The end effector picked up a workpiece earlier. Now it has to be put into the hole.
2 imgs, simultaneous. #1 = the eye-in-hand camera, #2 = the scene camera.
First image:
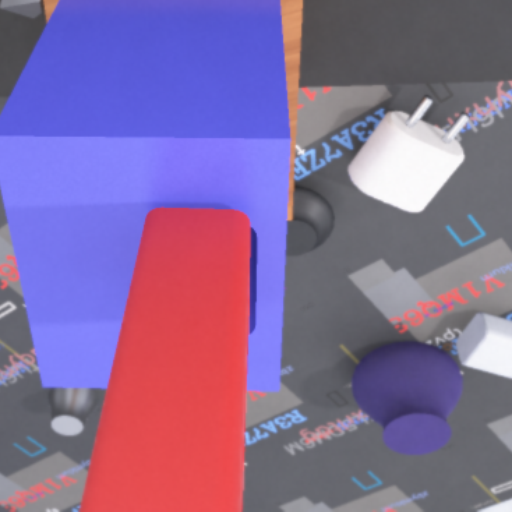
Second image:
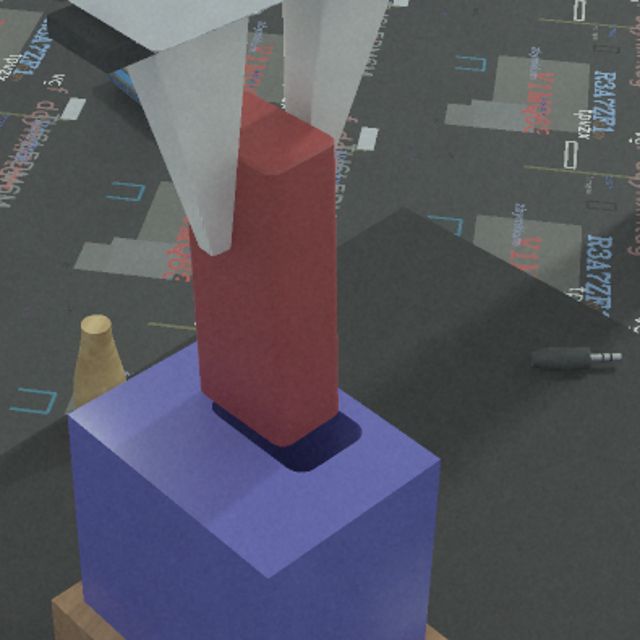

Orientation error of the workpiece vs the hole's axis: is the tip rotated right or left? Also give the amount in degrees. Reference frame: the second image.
2° right
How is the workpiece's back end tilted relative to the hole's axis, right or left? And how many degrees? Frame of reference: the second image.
2° left
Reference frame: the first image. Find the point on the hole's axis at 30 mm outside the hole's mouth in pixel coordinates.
(192, 398)
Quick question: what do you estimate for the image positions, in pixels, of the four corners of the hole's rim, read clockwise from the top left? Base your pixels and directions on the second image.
(203, 405), (273, 363), (370, 432), (300, 478)
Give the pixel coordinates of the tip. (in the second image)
(269, 400)
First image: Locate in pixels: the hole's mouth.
(201, 282)
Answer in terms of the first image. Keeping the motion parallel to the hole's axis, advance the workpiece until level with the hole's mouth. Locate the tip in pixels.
(200, 261)
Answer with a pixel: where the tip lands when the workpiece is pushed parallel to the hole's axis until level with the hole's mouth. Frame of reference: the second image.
(269, 406)
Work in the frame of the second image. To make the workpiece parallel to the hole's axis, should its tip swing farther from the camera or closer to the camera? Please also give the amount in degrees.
0°
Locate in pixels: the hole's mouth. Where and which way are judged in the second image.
(286, 418)
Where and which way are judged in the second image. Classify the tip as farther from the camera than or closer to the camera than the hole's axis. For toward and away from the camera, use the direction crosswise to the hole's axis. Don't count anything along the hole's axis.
Farther
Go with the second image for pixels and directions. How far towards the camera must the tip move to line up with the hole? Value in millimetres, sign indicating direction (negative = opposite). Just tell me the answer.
4.8
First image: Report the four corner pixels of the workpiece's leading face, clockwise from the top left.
(148, 207), (247, 210), (246, 323), (156, 319)
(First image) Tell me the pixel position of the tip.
(199, 268)
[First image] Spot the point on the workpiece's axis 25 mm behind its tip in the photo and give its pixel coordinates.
(188, 359)
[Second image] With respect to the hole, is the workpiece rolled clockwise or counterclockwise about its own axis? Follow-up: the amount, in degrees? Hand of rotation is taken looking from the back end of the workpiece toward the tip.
0°
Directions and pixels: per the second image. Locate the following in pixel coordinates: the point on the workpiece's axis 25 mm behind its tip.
(265, 326)
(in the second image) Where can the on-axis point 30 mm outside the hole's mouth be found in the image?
(287, 330)
